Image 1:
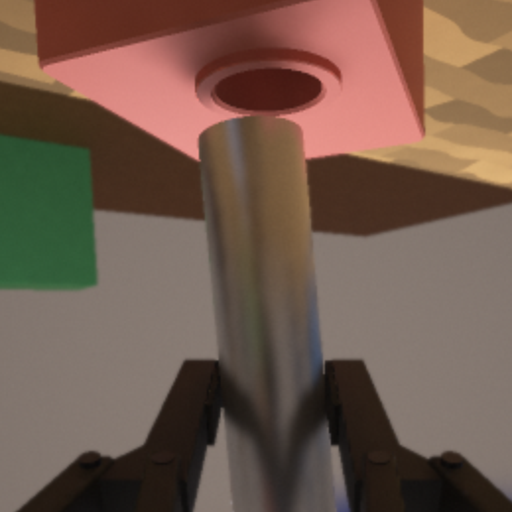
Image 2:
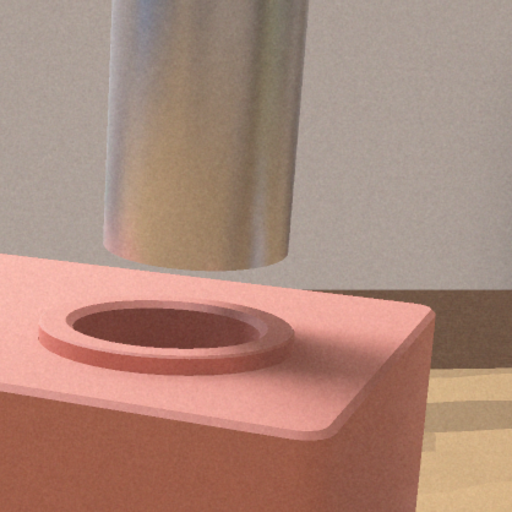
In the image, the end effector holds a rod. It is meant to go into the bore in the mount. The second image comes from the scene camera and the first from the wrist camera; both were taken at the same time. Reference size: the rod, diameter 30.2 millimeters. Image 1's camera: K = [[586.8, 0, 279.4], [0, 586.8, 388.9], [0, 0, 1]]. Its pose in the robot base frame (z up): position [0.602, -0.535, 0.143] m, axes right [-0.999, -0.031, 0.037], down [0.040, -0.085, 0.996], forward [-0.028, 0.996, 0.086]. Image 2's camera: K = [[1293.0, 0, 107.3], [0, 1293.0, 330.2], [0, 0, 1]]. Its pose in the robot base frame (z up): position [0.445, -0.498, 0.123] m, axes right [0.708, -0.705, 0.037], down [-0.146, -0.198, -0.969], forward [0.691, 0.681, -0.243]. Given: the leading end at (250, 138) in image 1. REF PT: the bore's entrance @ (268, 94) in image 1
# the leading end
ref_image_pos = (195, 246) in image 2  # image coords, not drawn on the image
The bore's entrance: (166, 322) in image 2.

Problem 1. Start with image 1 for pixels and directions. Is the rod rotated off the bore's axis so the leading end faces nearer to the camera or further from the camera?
Further
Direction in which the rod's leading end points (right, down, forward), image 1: [-0.09, -1.00, -0.04]
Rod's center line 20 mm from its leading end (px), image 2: (202, 123)
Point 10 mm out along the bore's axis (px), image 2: (169, 262)
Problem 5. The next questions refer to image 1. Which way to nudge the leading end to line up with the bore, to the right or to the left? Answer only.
Right
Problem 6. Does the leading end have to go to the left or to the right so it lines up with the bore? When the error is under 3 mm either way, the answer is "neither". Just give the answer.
Right
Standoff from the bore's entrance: 12.1 mm
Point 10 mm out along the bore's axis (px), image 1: (270, 130)
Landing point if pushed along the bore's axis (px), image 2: (191, 318)
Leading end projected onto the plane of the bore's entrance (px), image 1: (248, 94)
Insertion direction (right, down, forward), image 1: [-0.04, -1.00, -0.09]
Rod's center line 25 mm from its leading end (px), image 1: (258, 226)
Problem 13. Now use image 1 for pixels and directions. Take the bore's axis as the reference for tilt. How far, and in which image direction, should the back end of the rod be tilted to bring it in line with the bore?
3° to the left
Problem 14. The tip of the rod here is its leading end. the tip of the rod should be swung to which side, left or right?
right
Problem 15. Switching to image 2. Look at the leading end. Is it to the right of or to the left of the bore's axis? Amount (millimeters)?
Right, 4.0 mm
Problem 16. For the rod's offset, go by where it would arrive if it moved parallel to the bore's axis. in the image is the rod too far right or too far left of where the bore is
too far right
